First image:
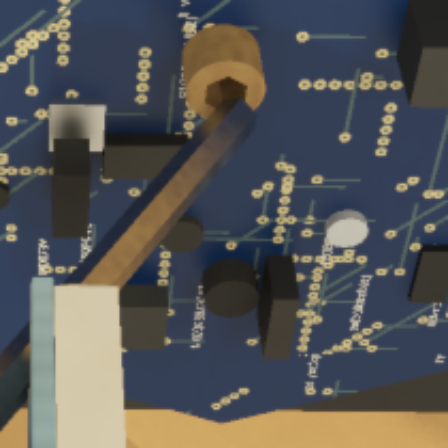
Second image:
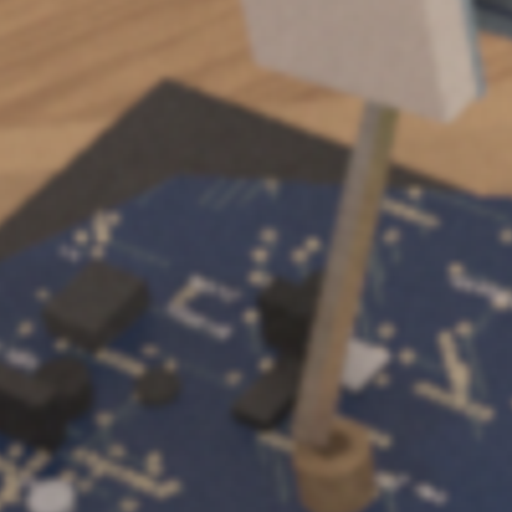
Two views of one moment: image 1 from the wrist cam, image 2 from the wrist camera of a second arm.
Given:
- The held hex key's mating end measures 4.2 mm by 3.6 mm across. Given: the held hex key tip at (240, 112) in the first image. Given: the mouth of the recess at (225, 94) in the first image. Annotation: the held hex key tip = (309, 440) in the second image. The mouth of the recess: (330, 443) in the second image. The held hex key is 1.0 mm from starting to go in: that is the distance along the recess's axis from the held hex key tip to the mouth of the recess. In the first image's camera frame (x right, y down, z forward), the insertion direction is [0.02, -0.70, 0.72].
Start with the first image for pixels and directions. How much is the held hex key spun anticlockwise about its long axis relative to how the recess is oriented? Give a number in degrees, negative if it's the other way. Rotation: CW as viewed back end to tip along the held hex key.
0

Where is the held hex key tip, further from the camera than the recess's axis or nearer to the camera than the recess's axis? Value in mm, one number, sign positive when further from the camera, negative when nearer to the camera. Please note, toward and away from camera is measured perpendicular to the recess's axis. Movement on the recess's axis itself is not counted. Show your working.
The first image: tip at (240, 112), recess at (225, 94)
The second image: tip at (309, 440), recess at (330, 443)
Let g be the gap along the axis, d the offset away from the first image's camera, and s the offset to the right in the first image
s ≈ 1.1 mm
In the first image it looks 2.0 mm out along the axis: 0.66 g + 0.75 d = 2.0
In the second image it looks -2.1 mm across the axis (right is positive): -0.85 d - 0.52 s = -2.1
Solving: g = 1.0 mm, d = 1.8 mm
Final answer: +1.8

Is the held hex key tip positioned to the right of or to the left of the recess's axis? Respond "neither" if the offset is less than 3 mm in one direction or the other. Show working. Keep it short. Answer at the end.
Tip at (240, 112), recess at (225, 94)
Gap along the axis ≈ 1.0 mm
Pushed straight in, it lands at (239, 105)
Its miss has a component of 11.7 px to the right
Scale that way ≈ 10.41 px/mm
Offset = 11.7 / 10.41 = 1.1 mm
Final answer: neither

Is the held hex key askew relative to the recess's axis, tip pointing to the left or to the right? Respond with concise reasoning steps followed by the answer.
Tip at (240, 112)
30 mm back along its center line: (74, 305)
If it were straight, that would be at (275, 349)
The difference has a component of 193.7 px to the left
At about 11.8 px/mm, that's 193.7 / 11.8 = 16.4 mm
Its back end leans asin(16.4 / 30) = 33° that way, so its tip points to the right
Final answer: right
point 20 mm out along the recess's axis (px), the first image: (246, 242)
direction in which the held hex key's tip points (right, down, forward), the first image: [0.57, -0.59, 0.57]
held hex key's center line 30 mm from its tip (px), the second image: (374, 141)
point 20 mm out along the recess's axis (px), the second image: (305, 287)
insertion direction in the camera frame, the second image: [0.11, 0.88, 0.45]
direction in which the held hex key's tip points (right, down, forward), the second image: [-0.22, 0.98, -0.02]
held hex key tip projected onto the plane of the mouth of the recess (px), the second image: (310, 448)

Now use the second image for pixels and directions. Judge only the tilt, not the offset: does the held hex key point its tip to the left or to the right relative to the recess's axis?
left

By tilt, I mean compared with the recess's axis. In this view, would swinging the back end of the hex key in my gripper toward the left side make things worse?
No
